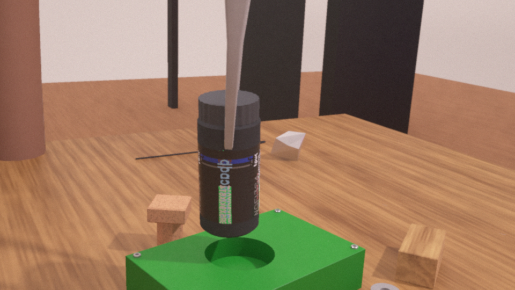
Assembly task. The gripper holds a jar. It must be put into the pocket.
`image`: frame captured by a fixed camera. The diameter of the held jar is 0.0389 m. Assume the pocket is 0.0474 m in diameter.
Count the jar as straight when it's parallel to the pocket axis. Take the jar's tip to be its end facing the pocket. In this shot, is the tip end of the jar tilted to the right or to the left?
It's tilted to the right.

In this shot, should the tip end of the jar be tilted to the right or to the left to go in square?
It should be tilted to the left.

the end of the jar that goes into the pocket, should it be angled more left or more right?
left

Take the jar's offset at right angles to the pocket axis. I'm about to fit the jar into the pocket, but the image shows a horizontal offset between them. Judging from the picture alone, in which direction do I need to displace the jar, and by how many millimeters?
Right, 7.6 mm.

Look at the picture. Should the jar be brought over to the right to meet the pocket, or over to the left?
right

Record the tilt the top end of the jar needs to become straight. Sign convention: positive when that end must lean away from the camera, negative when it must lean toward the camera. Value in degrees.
5°
